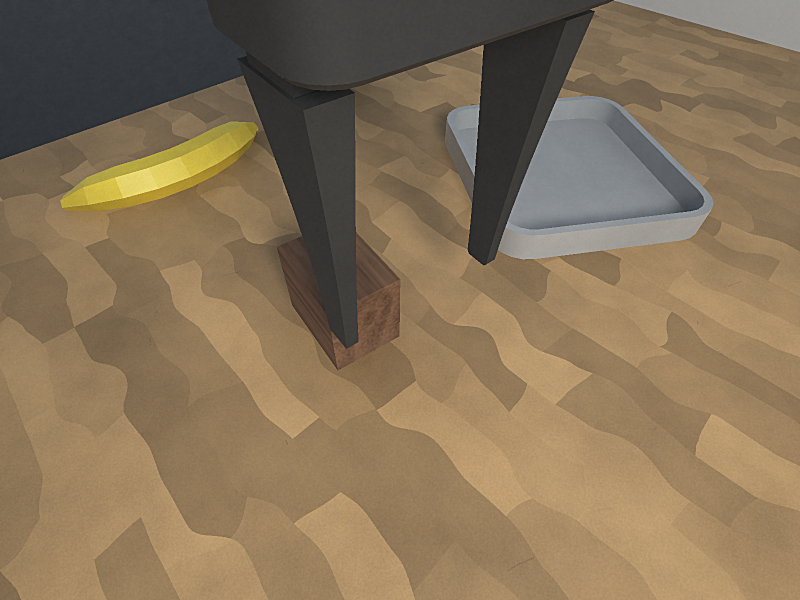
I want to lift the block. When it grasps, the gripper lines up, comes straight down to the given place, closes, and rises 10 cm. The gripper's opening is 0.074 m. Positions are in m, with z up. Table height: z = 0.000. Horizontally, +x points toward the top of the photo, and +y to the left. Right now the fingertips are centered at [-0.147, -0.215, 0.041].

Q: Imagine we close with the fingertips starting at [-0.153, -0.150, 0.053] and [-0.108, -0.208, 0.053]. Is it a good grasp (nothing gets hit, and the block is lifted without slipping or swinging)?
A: No.
